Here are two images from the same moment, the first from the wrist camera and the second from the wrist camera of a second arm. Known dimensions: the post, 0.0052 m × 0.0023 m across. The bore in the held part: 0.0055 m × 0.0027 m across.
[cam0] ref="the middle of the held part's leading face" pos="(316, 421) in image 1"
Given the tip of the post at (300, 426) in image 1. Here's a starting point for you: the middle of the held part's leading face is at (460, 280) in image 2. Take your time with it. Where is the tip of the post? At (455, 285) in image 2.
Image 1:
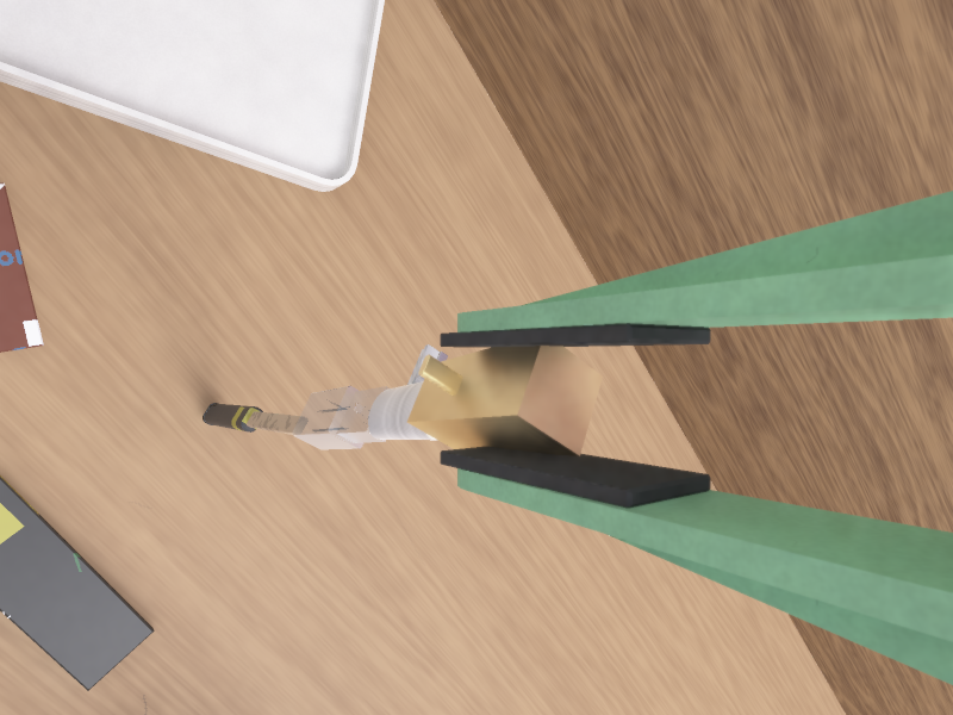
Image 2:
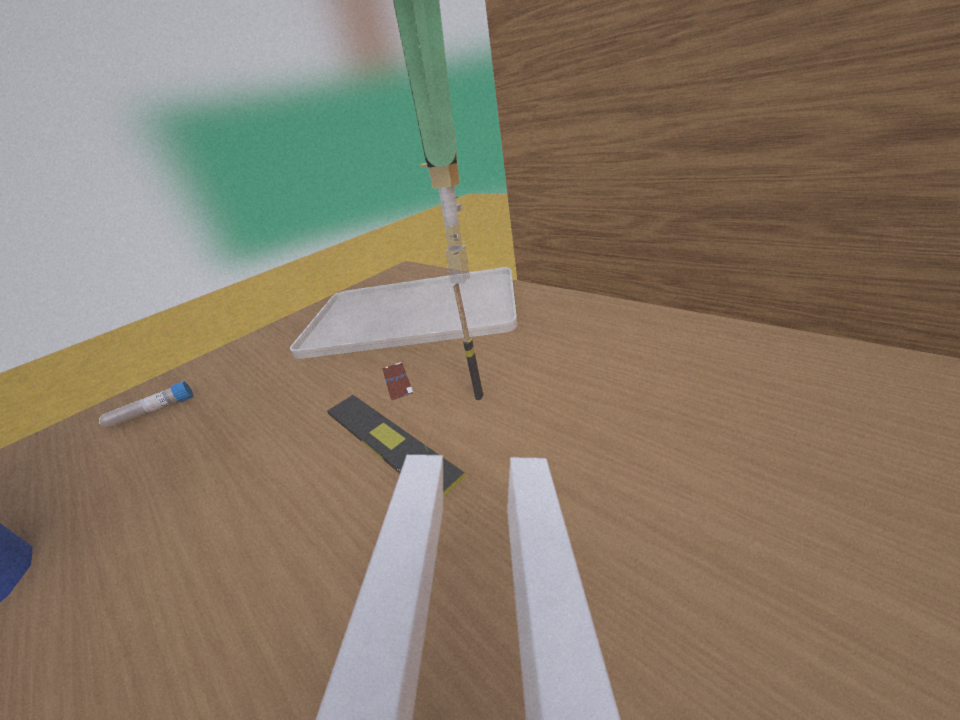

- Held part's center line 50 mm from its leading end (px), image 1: (417, 410)
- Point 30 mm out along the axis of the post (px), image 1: (346, 432)
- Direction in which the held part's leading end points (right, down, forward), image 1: [-0.61, 0.12, 0.78]
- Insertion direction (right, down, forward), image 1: [-0.57, 0.04, 0.82]
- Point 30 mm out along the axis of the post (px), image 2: (446, 241)
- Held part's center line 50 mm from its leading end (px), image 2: (448, 202)
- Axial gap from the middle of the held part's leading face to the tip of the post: 1.9 mm
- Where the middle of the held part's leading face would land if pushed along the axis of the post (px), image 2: (461, 283)
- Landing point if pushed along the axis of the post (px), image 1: (314, 421)

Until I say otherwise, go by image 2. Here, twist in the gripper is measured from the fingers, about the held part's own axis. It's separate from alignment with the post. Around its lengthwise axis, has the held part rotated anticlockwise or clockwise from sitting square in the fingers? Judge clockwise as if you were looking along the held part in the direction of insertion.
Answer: Clockwise

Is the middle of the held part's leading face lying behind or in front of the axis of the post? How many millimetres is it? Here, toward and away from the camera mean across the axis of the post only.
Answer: Behind, 1.2 mm

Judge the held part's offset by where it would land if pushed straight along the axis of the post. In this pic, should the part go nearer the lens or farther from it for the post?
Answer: Nearer

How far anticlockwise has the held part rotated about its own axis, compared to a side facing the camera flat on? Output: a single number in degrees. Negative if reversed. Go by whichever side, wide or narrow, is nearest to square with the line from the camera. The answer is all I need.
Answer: -26

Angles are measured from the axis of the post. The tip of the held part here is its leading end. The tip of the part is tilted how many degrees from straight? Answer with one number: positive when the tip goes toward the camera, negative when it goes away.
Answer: +5°

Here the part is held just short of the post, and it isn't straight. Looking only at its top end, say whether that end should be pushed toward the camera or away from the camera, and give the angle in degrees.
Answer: Toward the camera, 5°

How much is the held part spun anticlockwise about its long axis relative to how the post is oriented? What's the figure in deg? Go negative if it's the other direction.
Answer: 2

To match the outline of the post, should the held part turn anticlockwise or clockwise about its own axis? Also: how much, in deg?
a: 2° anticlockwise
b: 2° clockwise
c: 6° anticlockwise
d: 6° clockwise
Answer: b

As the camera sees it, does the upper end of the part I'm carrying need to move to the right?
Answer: No
